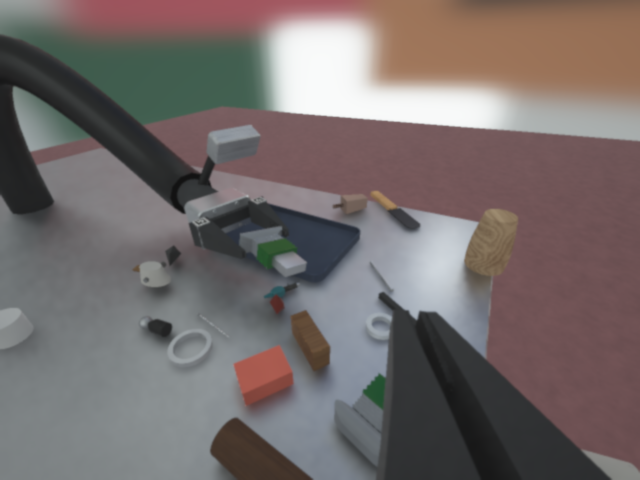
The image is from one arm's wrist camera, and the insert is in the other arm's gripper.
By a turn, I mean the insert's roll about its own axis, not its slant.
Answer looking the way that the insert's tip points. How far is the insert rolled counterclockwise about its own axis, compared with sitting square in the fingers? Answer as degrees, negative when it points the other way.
11
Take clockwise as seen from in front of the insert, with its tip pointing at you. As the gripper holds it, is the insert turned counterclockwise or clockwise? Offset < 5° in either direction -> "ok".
Clockwise
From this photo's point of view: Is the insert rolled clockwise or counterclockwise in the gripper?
Clockwise
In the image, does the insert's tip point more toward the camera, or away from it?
Toward
